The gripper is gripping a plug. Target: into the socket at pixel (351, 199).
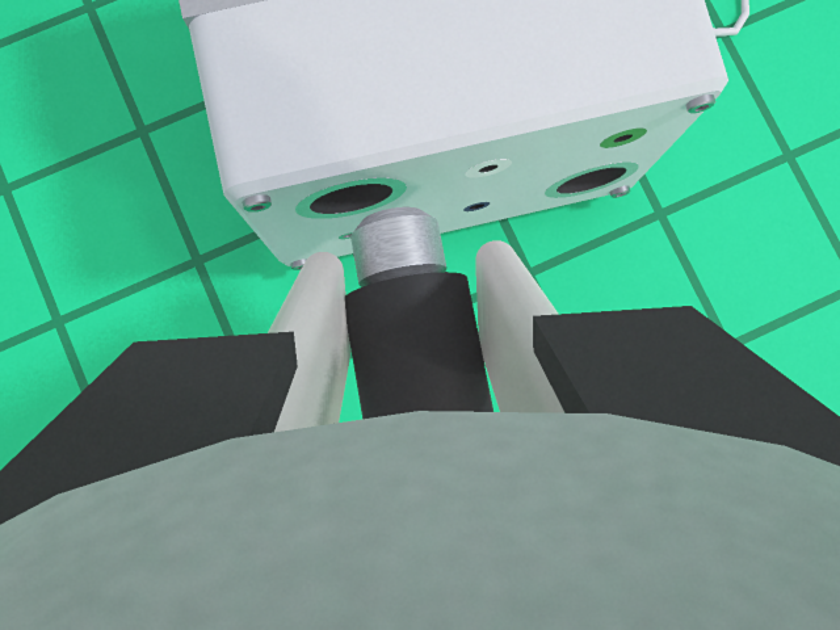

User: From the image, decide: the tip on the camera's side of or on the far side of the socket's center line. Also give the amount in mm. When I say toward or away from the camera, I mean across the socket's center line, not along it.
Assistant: 12 mm to the camera's side

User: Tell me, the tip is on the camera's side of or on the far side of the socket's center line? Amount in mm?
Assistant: 12 mm to the camera's side

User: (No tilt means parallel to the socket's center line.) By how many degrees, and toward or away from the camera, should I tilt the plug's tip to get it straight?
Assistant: 2.1 degrees, toward the camera.

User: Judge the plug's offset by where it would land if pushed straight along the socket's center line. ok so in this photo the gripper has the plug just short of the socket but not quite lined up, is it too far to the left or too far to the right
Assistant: too far to the right

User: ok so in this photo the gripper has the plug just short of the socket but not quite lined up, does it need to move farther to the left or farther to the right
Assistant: farther to the left

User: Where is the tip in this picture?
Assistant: [392, 217]

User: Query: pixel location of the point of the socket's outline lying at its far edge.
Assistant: [355, 210]

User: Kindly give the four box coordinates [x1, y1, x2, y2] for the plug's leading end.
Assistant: [361, 207, 422, 227]

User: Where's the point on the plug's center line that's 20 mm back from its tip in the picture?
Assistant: [411, 321]

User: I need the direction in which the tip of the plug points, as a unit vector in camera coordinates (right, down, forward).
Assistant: [-0.18, -0.97, 0.16]

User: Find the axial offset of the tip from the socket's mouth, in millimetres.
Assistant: 9

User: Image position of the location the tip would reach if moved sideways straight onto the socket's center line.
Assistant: [361, 240]

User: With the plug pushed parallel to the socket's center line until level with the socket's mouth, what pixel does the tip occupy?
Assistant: [381, 173]
